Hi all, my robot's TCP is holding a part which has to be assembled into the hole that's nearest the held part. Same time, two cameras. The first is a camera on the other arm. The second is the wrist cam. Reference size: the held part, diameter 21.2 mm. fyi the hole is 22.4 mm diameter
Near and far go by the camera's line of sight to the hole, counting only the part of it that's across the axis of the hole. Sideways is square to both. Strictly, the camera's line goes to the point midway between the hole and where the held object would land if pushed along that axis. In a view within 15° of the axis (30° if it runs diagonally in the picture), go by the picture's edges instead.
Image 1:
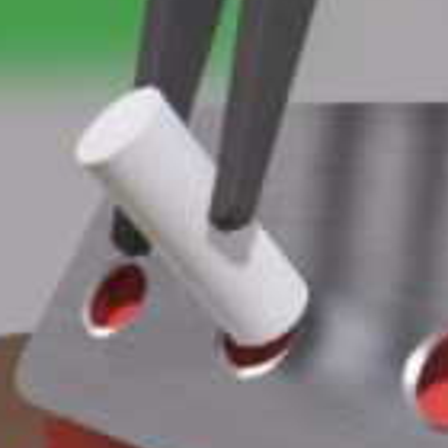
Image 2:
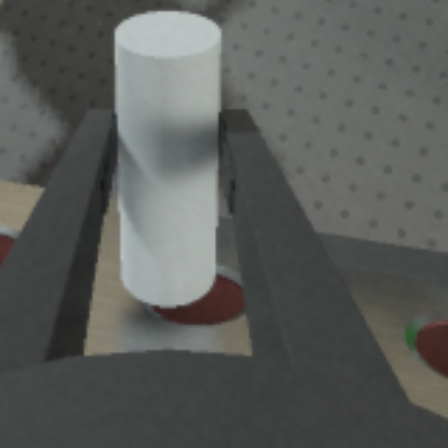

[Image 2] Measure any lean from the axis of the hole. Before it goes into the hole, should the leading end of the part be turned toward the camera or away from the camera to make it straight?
toward
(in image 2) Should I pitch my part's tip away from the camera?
No.
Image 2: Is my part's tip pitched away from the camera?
Yes.
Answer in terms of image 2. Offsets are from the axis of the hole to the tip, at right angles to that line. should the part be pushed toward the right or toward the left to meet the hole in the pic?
toward the right
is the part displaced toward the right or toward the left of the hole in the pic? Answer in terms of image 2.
toward the left
